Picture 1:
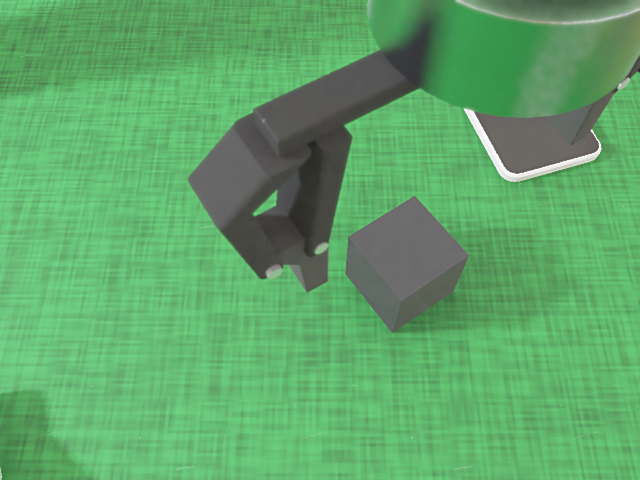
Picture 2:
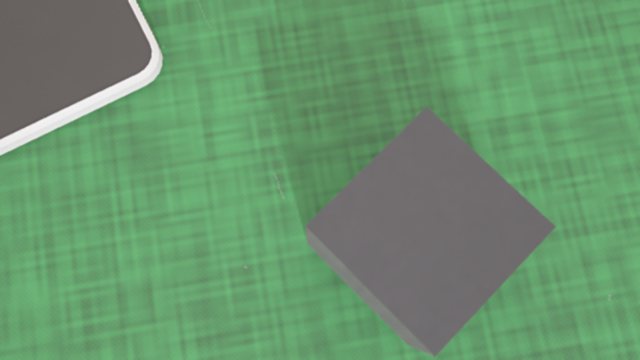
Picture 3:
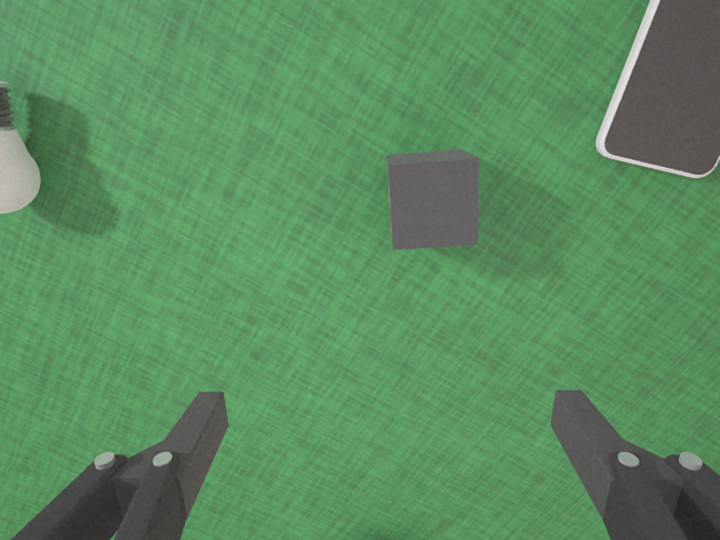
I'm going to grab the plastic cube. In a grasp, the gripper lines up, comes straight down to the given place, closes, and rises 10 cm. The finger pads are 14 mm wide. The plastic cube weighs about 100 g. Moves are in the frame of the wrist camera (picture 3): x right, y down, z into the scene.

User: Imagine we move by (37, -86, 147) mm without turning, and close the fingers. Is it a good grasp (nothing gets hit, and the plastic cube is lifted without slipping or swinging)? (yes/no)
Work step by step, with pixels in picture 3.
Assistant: Open fingertips: (349, 207) and (514, 205)
Their height above the table: 8 mm
Way in: clear.
The fingers overlap it by 41 mm from their tips.
Width at the pads: 49 mm
Once gripped, the pads press on it head-on.
Weight: about 100 g
Center of mass: (429, 197), 9 mm horizontally from the middle of where it's gripped
The pads can hold that.
Answer: yes
